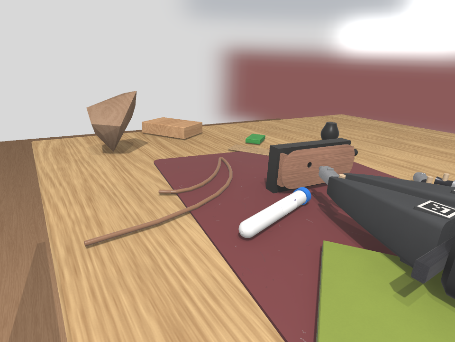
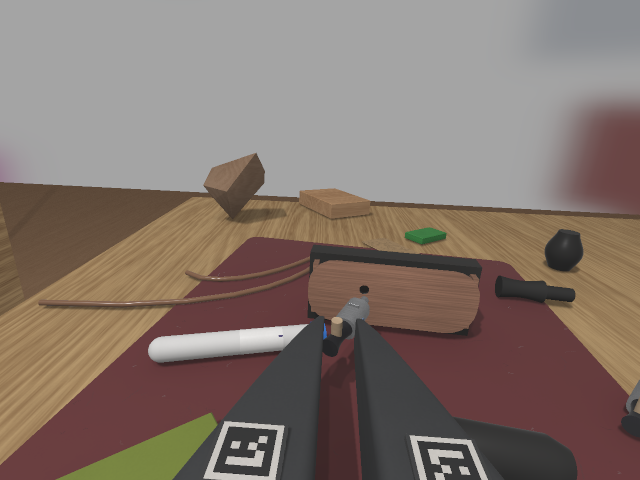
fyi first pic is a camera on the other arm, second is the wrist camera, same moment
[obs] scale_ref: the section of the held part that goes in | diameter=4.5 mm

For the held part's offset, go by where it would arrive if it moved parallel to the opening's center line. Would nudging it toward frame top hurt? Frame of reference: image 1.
Yes

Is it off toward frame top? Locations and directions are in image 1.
Yes

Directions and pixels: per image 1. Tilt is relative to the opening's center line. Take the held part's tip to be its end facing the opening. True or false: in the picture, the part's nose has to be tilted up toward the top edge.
False

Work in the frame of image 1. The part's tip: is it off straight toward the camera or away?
Away, by 17.1°.

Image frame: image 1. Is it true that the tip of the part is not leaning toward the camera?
Yes

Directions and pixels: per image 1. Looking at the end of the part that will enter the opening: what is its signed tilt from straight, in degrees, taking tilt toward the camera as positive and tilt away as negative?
-17.1°
